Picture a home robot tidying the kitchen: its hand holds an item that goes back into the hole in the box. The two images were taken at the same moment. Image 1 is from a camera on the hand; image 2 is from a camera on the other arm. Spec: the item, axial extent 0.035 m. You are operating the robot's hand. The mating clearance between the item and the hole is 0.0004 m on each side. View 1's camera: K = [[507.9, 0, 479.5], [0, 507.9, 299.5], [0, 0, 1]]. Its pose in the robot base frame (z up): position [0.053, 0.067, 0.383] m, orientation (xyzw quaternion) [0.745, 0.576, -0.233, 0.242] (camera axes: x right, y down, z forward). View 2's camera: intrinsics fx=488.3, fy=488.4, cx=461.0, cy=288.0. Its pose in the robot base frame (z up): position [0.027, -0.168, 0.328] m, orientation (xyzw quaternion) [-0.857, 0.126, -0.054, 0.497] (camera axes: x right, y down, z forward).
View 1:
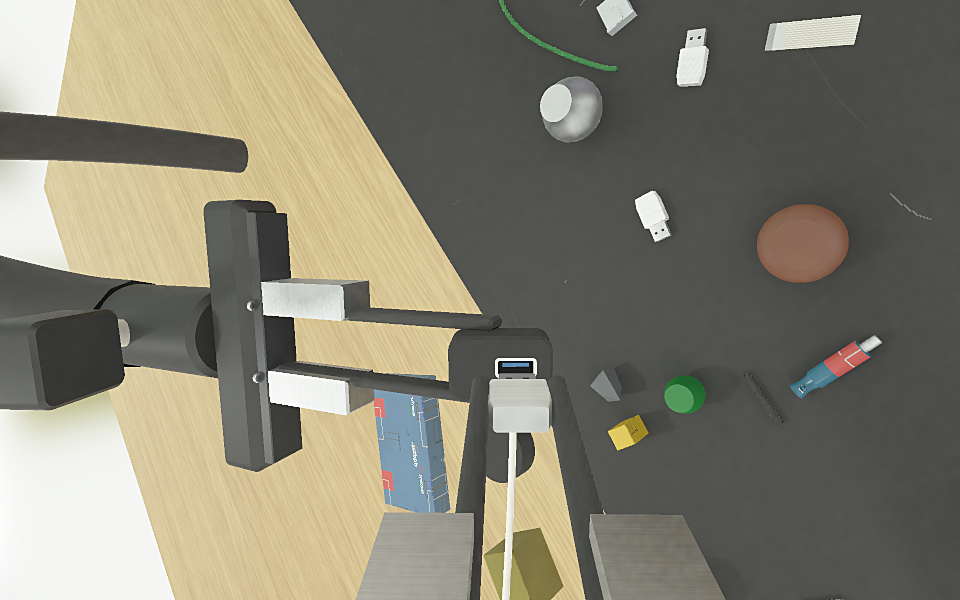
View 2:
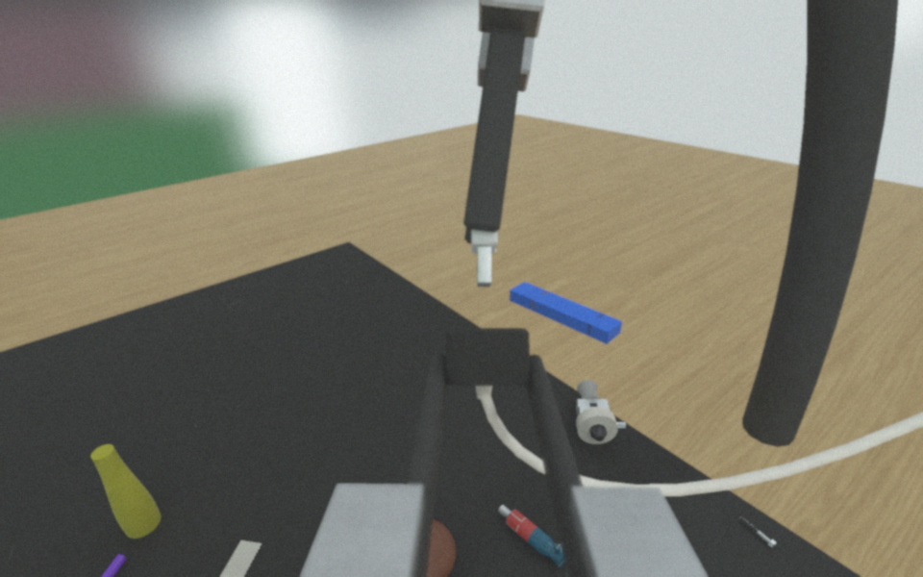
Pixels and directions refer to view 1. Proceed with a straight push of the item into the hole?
Yes. It's lined up and straight, so guide it straight in.
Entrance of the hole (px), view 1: [515, 367]
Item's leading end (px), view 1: [517, 380]
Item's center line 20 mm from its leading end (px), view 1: [519, 400]
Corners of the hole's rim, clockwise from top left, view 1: [498, 360], [533, 360], [533, 374], [498, 375]
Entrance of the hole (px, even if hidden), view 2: [483, 329]
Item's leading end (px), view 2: [484, 285]
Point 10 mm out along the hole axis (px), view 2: [484, 299]
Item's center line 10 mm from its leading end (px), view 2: [484, 255]
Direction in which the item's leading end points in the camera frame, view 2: [-0.01, 0.99, -0.11]
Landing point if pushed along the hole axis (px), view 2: [483, 329]
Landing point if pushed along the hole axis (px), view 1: [515, 367]
